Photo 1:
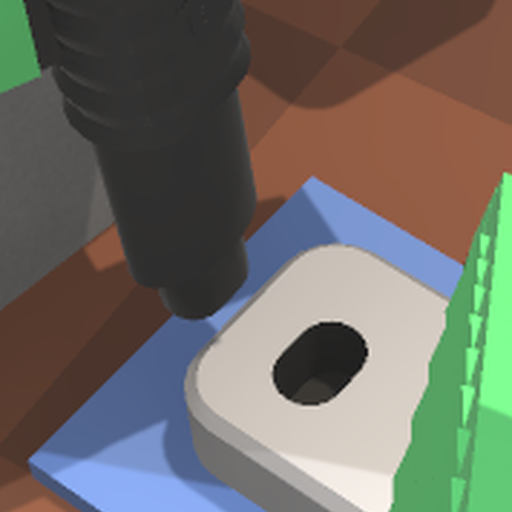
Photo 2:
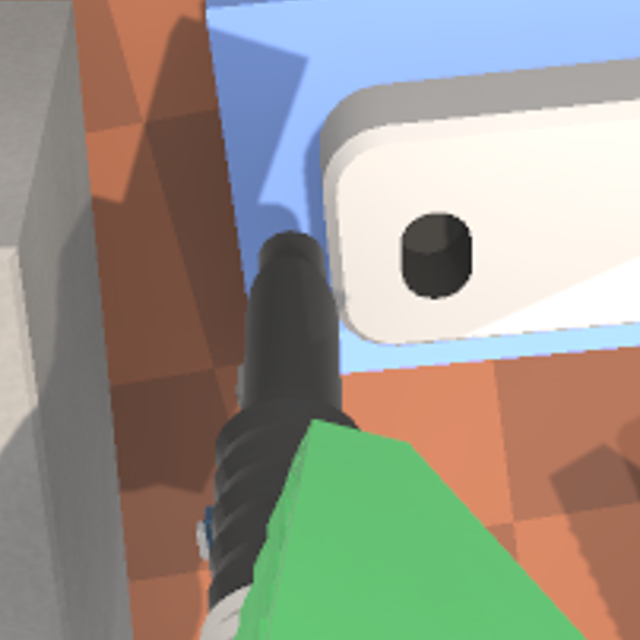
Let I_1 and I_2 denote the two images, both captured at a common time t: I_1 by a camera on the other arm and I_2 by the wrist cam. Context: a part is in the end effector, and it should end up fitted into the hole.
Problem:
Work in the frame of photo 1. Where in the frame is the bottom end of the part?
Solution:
(205, 283)

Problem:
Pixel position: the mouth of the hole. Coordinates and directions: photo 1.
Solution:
(320, 363)

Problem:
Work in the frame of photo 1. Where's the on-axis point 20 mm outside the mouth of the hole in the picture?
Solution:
(312, 226)

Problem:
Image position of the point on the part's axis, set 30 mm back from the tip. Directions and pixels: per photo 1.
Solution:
(154, 64)

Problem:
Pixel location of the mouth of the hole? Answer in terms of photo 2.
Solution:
(436, 256)

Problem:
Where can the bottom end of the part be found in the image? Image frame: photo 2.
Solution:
(292, 268)

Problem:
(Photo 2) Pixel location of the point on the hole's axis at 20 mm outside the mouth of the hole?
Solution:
(459, 381)

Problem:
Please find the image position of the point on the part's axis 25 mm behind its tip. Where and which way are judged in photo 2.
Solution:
(293, 443)

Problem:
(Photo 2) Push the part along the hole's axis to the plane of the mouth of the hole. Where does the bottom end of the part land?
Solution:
(292, 266)

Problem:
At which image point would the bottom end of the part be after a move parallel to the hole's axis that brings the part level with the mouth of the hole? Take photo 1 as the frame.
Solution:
(206, 286)

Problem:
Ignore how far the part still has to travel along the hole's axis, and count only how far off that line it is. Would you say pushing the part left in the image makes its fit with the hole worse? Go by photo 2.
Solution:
Yes

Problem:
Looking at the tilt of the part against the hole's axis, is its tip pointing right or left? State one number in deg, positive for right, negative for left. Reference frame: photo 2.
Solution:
+2

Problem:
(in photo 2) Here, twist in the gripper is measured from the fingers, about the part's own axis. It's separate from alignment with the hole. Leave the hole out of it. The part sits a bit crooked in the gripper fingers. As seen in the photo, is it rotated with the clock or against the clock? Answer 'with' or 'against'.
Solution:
against

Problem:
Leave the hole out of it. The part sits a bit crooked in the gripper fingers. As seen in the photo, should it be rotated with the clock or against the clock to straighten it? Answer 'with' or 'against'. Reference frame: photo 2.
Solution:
with

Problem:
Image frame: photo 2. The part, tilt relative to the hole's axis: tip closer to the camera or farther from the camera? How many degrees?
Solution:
Closer, 3 degrees

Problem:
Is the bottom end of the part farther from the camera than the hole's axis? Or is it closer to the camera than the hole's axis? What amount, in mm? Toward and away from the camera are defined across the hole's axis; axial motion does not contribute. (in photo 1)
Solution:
Farther, 9.9 mm

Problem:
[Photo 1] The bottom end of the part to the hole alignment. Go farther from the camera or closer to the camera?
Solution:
Closer
